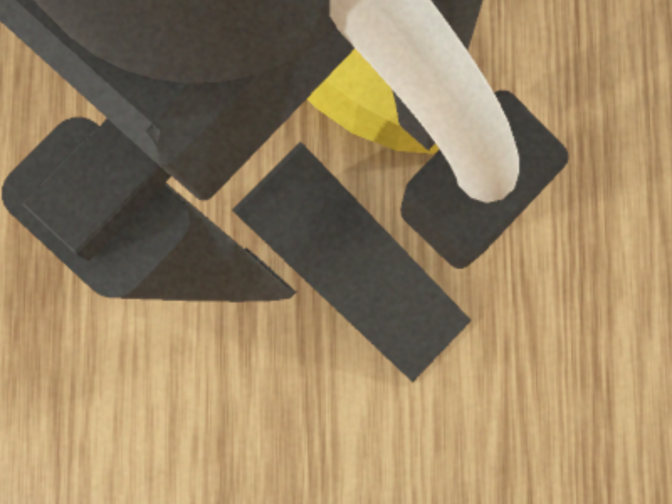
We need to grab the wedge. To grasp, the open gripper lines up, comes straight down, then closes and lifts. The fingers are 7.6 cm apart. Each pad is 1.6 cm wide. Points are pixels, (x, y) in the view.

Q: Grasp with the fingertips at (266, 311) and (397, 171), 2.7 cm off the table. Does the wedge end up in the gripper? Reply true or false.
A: true
